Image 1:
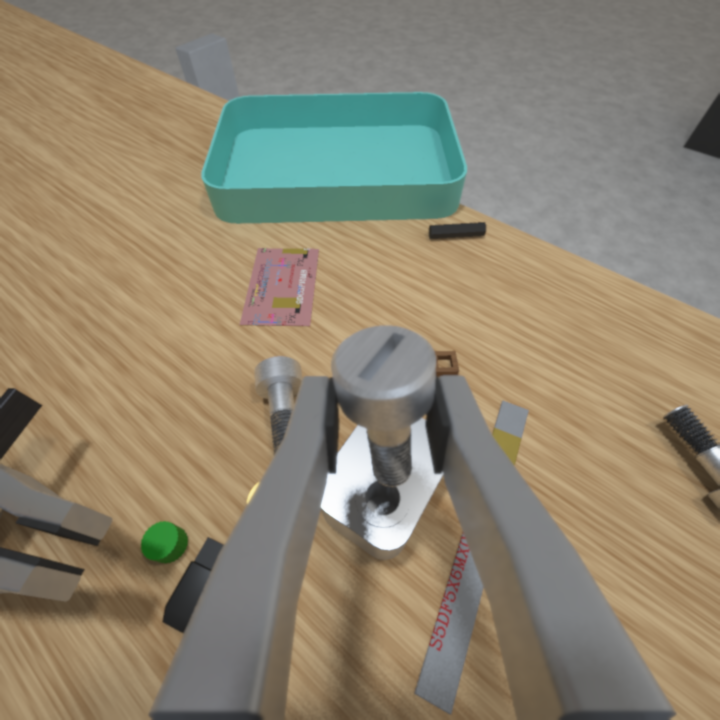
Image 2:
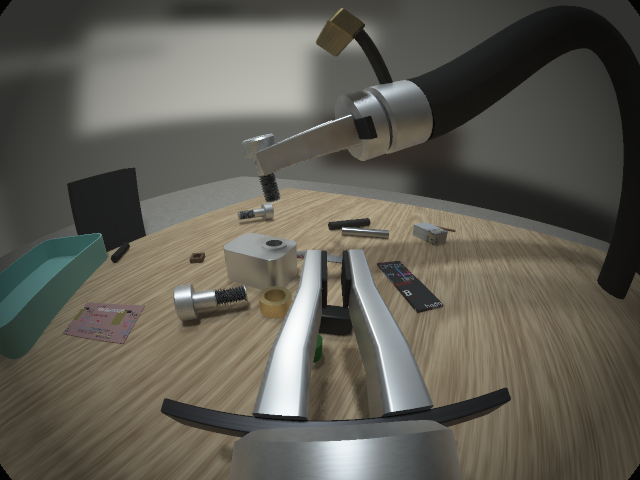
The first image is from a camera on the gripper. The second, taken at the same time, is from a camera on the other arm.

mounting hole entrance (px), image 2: [274, 243]
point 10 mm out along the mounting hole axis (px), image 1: [383, 491]
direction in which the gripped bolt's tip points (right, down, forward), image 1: [0.10, 0.72, 0.69]
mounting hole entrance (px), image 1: [382, 497]
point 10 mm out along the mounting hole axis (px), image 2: [273, 233]
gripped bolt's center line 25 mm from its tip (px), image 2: [266, 175]
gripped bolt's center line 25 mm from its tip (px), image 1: [388, 432]
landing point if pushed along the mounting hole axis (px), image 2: [274, 242]
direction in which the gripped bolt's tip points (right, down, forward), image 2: [0.17, 0.85, 0.50]
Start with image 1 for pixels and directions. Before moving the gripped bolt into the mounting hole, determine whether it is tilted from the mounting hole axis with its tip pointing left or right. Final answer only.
right
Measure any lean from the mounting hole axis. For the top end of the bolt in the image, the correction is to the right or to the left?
right
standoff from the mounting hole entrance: 0.045 m
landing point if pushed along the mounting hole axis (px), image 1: [386, 498]
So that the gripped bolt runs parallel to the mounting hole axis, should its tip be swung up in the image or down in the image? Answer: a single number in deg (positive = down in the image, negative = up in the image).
-13
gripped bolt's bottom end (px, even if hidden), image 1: [392, 469]
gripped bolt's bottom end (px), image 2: [273, 199]
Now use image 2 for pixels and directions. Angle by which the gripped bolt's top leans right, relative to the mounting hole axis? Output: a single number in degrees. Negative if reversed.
-13
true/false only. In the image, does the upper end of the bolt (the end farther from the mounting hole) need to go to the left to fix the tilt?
false
